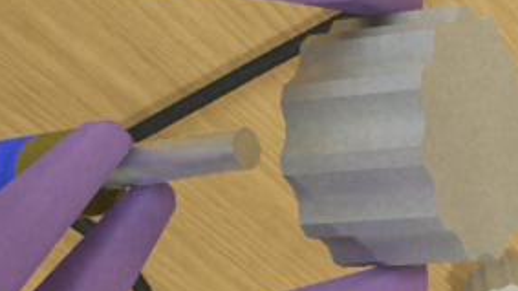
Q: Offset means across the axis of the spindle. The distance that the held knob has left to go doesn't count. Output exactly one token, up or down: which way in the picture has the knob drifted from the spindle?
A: down

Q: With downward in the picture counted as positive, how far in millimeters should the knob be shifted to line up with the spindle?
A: -1.6 mm

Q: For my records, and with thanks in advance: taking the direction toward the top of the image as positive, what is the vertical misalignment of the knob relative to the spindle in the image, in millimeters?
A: -1.6 mm

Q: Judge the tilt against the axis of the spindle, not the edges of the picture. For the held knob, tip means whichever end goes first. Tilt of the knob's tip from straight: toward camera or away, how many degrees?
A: Away, 2°

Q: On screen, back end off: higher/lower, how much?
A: Lower, 3°

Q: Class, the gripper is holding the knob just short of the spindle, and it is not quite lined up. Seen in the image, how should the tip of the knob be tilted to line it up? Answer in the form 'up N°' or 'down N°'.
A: down 3°
